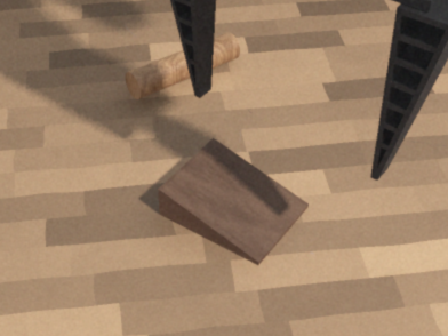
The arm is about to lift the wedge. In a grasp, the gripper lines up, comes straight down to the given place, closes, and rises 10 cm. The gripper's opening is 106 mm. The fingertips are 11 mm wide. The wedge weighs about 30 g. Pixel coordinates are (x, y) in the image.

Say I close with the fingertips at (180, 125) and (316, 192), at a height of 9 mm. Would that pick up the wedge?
No.
